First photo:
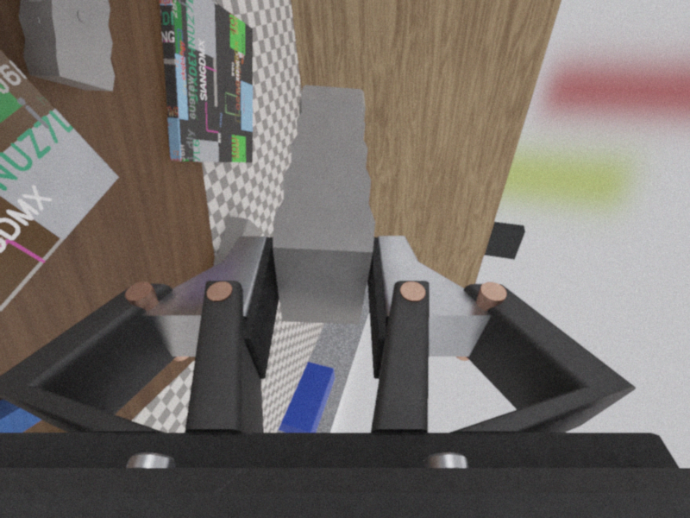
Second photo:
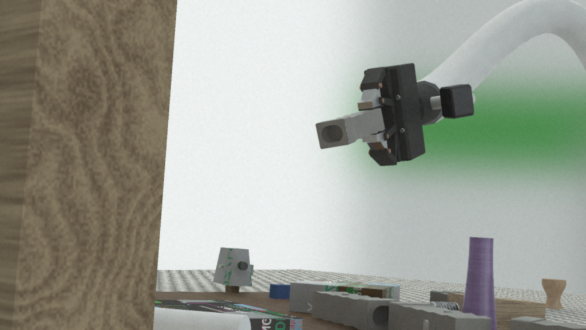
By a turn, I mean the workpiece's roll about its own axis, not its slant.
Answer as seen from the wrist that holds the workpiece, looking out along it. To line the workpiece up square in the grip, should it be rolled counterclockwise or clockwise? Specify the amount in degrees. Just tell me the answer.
counterclockwise, 4.0 degrees
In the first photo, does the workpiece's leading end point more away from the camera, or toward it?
away
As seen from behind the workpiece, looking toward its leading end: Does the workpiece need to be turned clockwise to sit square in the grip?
no
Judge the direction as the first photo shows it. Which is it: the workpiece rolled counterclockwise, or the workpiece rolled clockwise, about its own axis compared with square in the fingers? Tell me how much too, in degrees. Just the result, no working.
clockwise, 4.0 degrees
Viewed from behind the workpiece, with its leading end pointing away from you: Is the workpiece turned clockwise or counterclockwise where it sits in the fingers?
clockwise
